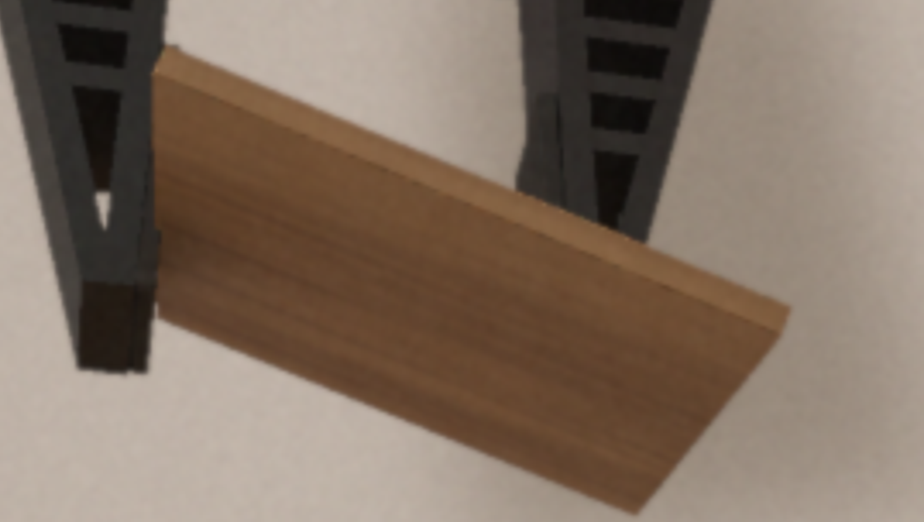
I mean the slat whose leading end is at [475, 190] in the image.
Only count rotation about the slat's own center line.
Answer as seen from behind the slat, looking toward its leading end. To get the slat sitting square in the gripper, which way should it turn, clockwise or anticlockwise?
Clockwise
